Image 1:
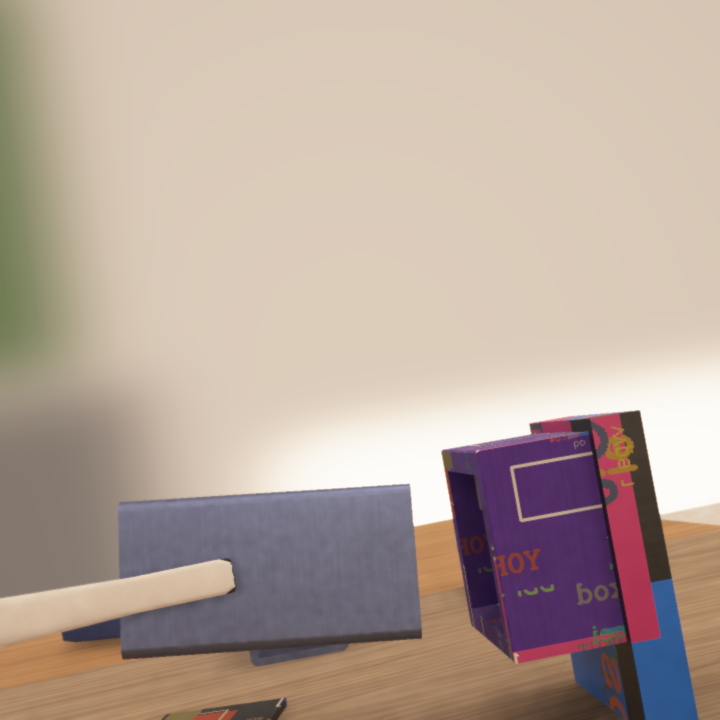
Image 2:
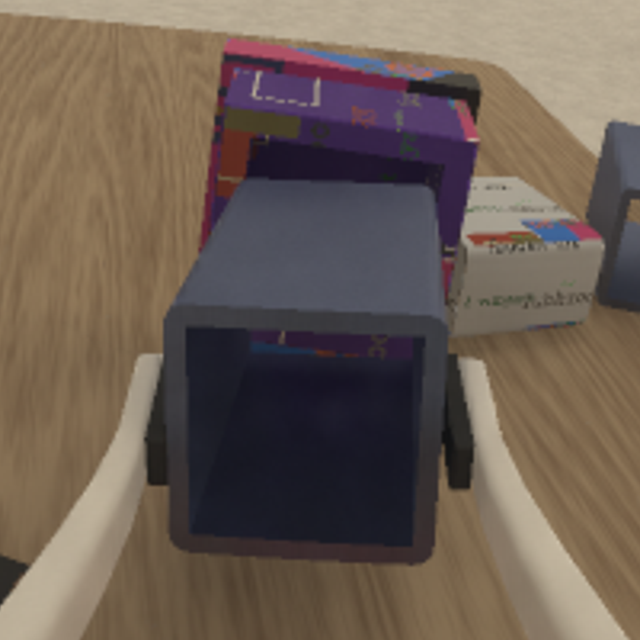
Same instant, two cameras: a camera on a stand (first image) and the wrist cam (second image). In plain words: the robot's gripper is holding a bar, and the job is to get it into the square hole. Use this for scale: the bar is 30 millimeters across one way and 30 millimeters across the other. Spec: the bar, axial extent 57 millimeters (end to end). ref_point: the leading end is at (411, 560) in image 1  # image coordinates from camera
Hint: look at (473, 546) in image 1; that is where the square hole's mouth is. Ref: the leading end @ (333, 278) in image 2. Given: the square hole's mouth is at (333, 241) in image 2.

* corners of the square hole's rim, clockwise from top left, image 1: (447, 470), (476, 475), (504, 634), (471, 608)
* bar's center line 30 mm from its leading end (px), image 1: (267, 570)
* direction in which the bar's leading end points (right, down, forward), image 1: [1.00, -0.06, 0.03]
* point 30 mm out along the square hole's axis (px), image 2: (332, 324)
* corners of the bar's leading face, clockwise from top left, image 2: (235, 178), (436, 185), (426, 374), (235, 365)
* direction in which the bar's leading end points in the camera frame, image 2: [0.07, -0.26, 0.96]
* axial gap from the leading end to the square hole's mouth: 13.4 mm
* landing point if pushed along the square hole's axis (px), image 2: (333, 243)
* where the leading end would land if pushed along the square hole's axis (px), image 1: (474, 548)
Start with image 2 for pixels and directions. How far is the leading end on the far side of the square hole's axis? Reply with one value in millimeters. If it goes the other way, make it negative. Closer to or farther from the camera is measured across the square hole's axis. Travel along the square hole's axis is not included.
0.4
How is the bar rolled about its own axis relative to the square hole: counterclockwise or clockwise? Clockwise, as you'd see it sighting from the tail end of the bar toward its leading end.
counterclockwise
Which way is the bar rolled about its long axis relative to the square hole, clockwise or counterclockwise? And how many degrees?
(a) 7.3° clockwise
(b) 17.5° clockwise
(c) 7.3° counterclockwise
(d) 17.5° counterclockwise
c
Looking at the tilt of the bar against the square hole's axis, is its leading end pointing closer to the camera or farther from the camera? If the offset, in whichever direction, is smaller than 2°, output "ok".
farther
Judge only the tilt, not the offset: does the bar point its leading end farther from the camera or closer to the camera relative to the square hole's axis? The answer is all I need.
farther
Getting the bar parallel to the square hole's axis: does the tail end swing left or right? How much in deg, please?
right, 3.2°
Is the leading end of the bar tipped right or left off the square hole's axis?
right
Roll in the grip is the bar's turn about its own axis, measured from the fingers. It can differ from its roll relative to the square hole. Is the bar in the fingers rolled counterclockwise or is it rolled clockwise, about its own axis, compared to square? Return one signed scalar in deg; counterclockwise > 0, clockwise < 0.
-0.3
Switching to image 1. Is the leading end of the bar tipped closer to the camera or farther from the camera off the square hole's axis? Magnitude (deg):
closer, 3.2°
